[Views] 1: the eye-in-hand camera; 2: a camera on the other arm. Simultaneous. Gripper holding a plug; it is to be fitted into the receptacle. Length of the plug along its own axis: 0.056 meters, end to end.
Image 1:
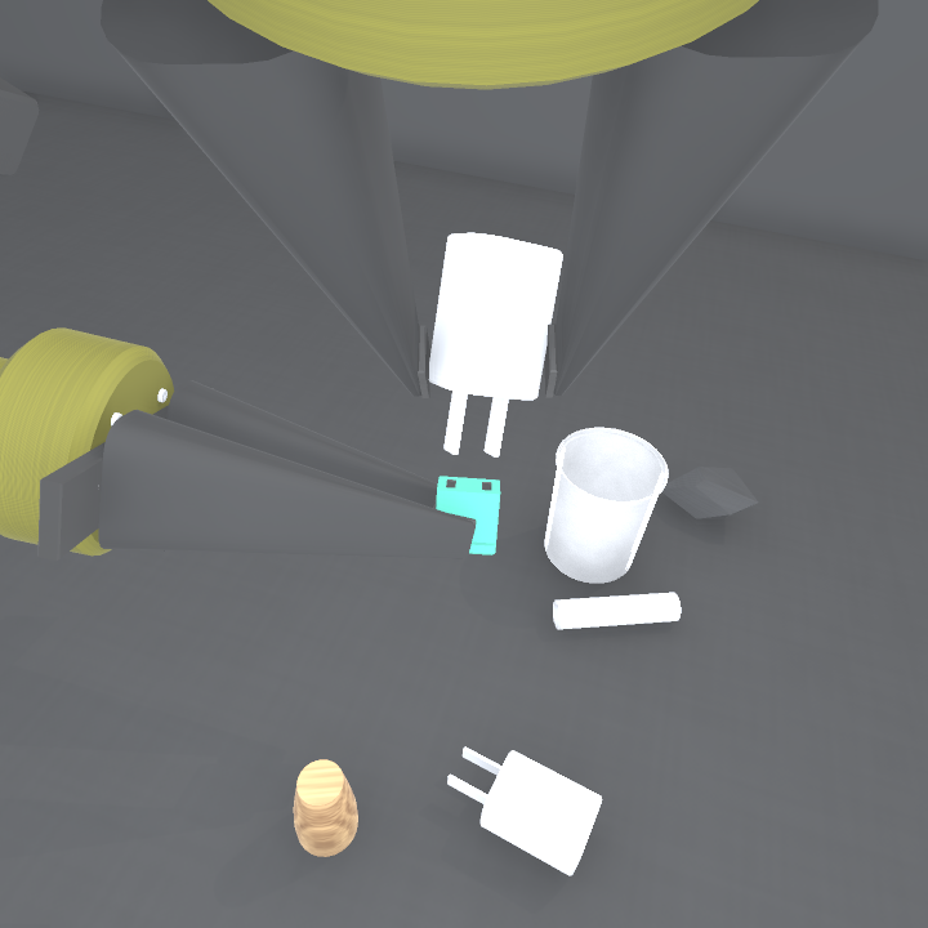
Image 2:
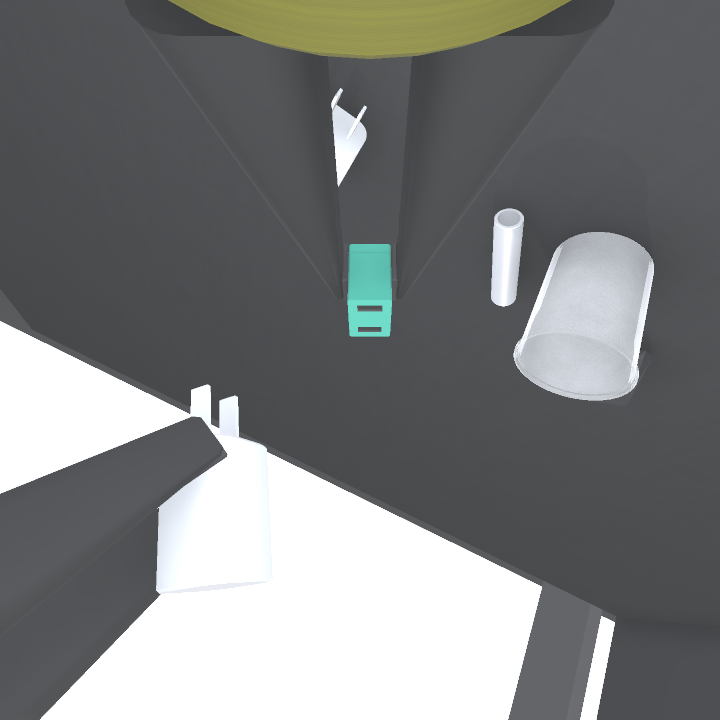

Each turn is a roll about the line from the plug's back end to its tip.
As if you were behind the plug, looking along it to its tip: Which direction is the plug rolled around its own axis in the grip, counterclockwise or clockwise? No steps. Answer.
counterclockwise
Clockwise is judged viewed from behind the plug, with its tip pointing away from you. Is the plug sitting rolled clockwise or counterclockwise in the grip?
counterclockwise
